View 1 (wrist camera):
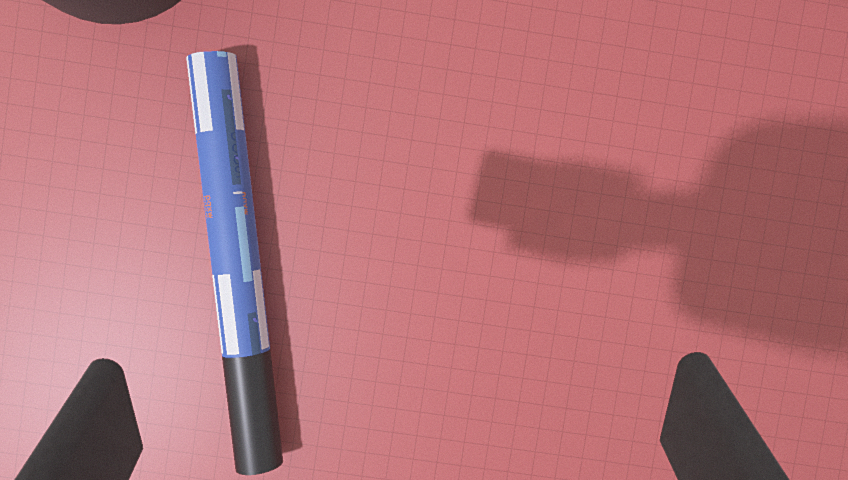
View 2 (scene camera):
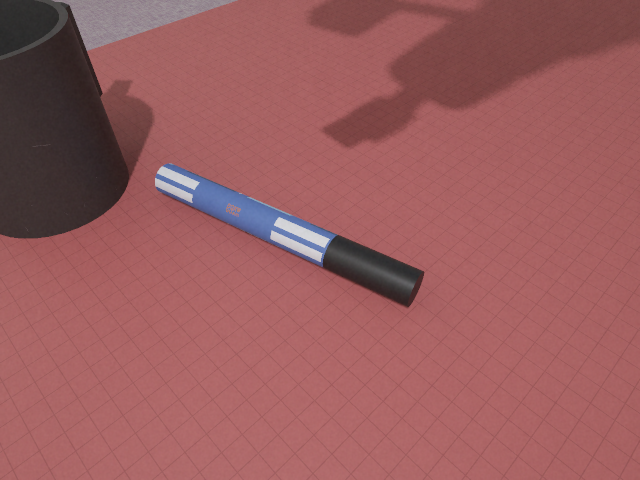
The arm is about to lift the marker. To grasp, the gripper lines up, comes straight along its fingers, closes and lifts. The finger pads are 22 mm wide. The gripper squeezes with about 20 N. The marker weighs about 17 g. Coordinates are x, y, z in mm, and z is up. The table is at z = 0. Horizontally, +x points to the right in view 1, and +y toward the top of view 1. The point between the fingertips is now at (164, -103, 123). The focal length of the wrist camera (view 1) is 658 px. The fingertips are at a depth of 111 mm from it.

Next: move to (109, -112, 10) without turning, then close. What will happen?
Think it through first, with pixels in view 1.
Open fingertips: (107, 330) and (374, 327)
Their height above the table: 10 mm
Way in: clear.
The fingers overlap it by 12 mm from their tips.
Width at the pads: 16 mm
Once gripped, the pads press on it about 5° from head-on.
Weight: about 17 g
Center of mass: (236, 265)
The pads can hold that.
Answer: It's held firmly, and lifts cleanly.
